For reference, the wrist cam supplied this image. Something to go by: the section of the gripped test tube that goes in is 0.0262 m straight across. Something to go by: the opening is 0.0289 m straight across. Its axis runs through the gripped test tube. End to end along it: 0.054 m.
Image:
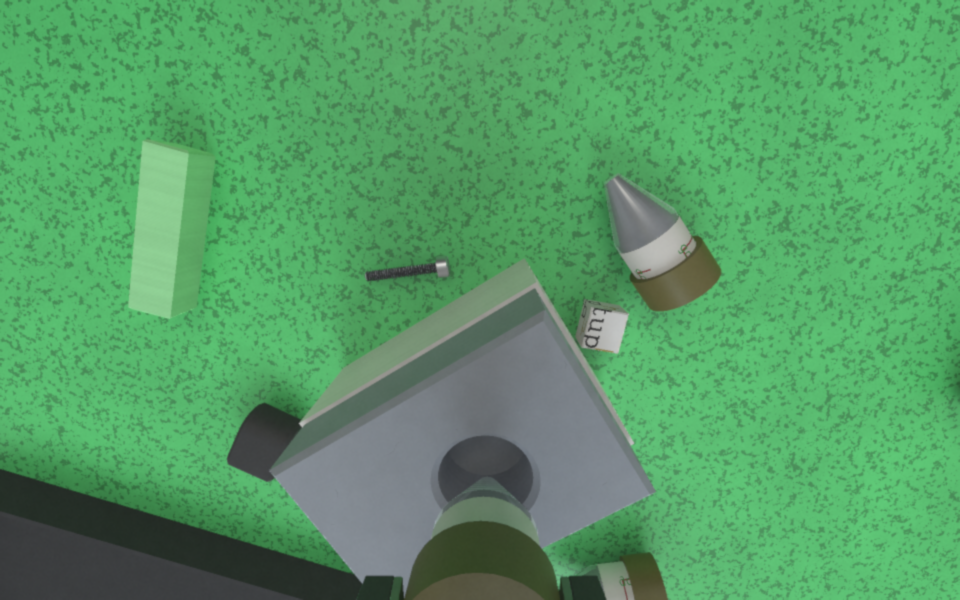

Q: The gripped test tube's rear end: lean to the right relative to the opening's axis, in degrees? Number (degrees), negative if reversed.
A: -1
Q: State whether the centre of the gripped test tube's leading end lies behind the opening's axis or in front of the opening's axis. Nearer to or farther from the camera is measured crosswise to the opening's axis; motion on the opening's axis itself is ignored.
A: behind
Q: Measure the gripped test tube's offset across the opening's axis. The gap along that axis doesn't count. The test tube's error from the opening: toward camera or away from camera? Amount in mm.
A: Away from camera, 1 mm.
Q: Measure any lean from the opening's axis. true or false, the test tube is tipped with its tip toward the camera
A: false
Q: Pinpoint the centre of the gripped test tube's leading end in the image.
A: (487, 486)
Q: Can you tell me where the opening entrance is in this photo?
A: (485, 482)
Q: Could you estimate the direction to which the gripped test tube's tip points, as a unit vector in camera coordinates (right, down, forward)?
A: [0.04, -0.14, 0.99]
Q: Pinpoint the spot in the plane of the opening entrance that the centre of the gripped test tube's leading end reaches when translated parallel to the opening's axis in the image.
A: (487, 485)
